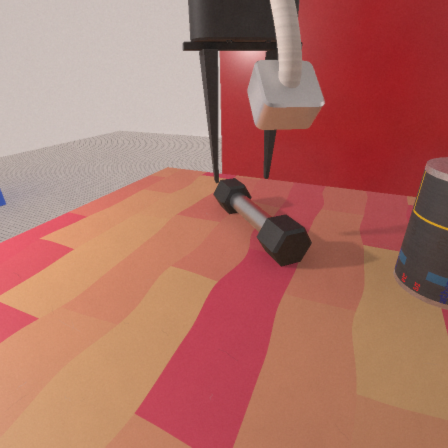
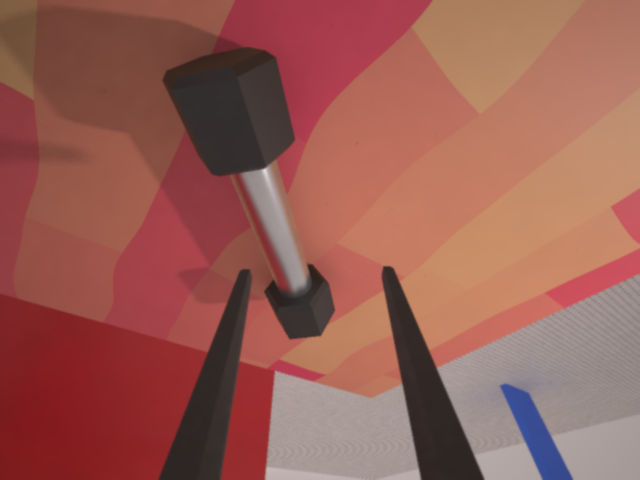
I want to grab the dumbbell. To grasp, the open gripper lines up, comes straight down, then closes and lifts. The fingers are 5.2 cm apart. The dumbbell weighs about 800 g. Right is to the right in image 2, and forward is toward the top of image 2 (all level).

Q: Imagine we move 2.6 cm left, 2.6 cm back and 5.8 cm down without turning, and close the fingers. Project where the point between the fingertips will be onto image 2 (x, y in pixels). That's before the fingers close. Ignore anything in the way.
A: (272, 228)

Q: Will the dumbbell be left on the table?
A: No
